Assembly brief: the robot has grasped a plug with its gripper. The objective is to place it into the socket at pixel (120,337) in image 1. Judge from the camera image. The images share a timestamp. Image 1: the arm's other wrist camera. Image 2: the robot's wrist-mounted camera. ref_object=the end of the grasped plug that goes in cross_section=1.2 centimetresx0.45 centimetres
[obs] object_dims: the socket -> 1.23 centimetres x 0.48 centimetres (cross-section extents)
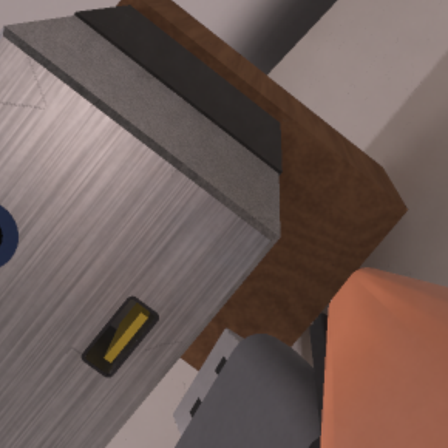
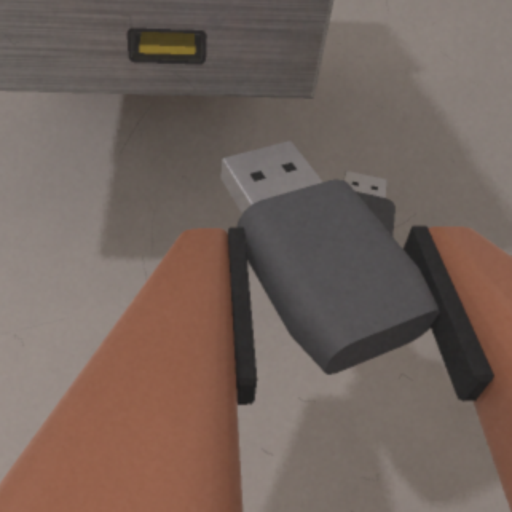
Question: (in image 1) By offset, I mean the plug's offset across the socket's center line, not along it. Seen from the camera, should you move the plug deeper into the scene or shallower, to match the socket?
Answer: Deeper
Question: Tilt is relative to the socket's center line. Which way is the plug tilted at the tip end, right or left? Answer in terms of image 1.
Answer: Left
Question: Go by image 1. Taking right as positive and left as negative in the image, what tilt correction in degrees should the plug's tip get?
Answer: 13°
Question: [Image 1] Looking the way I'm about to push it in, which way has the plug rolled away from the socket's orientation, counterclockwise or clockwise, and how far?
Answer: Counterclockwise, 3°.
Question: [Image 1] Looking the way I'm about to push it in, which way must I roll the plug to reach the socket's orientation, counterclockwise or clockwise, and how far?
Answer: Clockwise, 3°.
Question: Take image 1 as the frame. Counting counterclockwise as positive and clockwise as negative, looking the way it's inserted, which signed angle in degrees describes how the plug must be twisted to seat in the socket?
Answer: -3°
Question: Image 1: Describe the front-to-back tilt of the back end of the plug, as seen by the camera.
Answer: Leaning toward the camera
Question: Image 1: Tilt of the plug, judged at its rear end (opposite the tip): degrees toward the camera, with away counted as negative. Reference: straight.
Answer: 17°
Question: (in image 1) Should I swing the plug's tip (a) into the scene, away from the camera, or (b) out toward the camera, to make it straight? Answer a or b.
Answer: b
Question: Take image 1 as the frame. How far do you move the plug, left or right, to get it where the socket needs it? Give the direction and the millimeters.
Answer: 14.0 mm left
